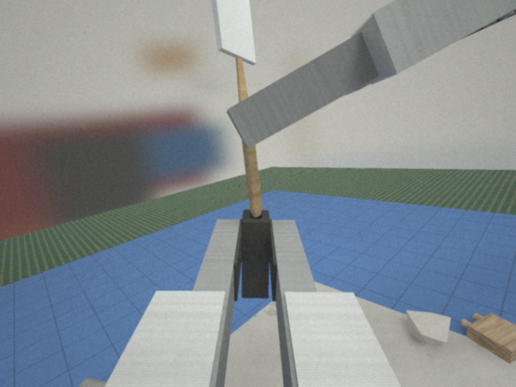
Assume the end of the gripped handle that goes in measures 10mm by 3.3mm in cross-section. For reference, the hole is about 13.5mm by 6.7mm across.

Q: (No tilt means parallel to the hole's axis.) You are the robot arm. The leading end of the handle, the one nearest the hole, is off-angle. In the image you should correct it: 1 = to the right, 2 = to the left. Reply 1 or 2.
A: 2
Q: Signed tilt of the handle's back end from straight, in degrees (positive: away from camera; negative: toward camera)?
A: +3°
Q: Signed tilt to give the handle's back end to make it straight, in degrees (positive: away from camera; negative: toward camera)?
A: -3°
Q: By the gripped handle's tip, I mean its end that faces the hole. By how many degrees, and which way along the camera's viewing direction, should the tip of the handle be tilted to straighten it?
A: 3° away from the camera
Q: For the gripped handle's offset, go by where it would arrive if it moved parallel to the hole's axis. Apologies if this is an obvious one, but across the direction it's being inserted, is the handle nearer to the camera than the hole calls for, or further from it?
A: nearer
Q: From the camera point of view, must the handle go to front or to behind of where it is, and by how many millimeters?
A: To behind, 5.4 mm
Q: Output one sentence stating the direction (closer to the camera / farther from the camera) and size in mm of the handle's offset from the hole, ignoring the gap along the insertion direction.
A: The handle is 5.4 mm closer to the camera.
